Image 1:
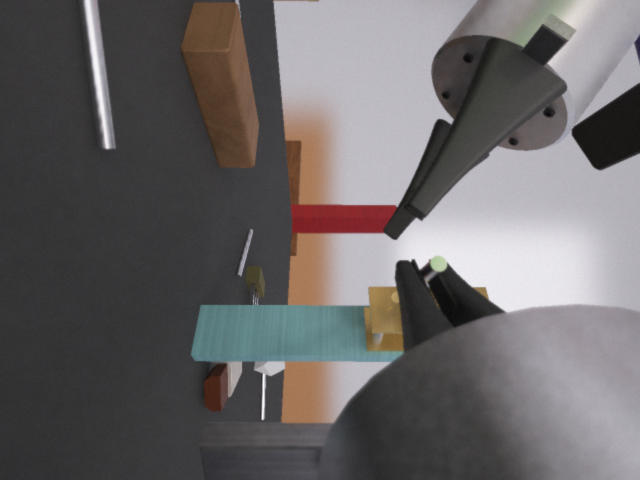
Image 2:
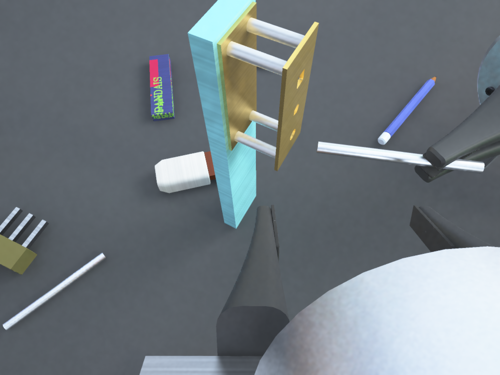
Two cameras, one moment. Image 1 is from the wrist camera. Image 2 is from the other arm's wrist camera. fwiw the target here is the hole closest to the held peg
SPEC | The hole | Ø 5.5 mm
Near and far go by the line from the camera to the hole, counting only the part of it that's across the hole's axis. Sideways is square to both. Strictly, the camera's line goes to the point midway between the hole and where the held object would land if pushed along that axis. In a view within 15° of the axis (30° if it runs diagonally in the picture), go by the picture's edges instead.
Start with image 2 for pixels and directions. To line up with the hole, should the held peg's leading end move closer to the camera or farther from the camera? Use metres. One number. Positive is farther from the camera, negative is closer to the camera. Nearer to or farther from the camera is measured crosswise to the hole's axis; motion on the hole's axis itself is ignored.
+0.0008
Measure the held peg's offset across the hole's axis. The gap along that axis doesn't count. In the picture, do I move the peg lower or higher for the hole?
Move it higher in the picture.
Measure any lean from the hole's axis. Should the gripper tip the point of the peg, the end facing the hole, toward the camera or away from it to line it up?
Away from it
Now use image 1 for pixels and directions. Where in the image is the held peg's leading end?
[396, 297]
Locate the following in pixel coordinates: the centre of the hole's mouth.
[392, 311]
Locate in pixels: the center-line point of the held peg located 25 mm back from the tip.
[407, 288]
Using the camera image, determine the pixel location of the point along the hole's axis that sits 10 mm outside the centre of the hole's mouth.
[396, 302]
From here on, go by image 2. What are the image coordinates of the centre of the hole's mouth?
[292, 134]
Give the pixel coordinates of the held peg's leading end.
[317, 147]
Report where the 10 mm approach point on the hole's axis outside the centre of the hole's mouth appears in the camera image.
[312, 142]
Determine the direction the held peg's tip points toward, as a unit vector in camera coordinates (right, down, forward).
[-0.99, -0.14, 0.09]
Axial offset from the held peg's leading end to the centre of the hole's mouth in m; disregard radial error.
0.0127 m
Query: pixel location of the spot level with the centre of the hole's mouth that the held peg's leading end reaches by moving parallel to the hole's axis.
[291, 136]
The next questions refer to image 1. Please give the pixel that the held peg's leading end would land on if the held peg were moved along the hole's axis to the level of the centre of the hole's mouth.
[392, 309]
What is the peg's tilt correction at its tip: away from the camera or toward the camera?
The tip needs 18° toward the camera.
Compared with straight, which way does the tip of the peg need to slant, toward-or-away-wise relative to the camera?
Toward the camera
